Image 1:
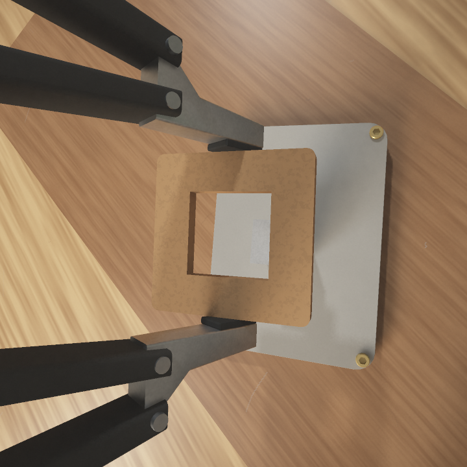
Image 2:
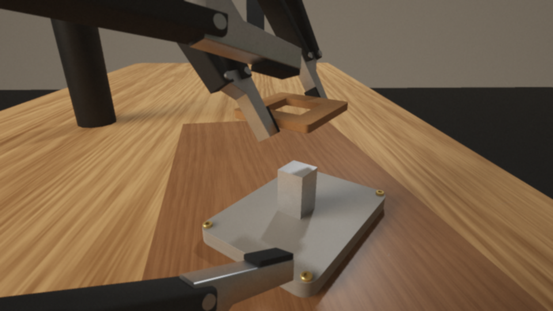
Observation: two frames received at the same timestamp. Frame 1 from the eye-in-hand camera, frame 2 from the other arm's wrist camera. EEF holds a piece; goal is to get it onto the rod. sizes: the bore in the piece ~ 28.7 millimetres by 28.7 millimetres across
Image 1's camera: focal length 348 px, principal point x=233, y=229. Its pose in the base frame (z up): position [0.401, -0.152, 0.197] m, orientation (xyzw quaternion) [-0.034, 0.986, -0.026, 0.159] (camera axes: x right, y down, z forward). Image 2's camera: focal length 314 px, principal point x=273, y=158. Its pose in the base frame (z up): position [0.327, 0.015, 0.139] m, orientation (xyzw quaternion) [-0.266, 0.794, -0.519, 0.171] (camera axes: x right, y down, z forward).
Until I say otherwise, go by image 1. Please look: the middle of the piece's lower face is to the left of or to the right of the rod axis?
left
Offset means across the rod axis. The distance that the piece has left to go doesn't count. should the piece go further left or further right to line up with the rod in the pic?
further right
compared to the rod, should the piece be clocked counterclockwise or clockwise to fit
clockwise
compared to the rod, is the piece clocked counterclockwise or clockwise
counterclockwise
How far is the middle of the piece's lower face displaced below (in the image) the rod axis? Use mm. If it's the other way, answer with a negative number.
-2
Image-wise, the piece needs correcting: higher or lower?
Lower
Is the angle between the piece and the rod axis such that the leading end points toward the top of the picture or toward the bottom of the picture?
up
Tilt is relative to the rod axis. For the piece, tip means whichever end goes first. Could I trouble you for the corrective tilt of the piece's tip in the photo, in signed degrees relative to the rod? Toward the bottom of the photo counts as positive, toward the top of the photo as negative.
+2.2°
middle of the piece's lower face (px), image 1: x=232, y=234
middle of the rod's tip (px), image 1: x=273, y=242
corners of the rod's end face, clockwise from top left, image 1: x=253, y=219, x=297, y=221, x=294, y=267, x=249, y=263
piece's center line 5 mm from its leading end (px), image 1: x=227, y=234
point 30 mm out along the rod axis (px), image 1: x=256, y=240
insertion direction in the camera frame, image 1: [0.31, 0.06, 0.95]
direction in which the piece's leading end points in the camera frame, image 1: [0.31, 0.02, 0.95]
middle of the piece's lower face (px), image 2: x=292, y=113
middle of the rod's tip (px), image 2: x=297, y=168
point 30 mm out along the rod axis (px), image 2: x=299, y=127
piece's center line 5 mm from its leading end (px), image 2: x=292, y=106
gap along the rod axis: 38 mm
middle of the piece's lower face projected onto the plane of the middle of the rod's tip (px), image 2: x=290, y=165
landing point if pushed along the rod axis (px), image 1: x=259, y=238
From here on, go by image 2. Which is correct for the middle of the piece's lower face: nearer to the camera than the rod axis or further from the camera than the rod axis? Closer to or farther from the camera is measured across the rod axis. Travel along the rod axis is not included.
further
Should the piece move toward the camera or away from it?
toward
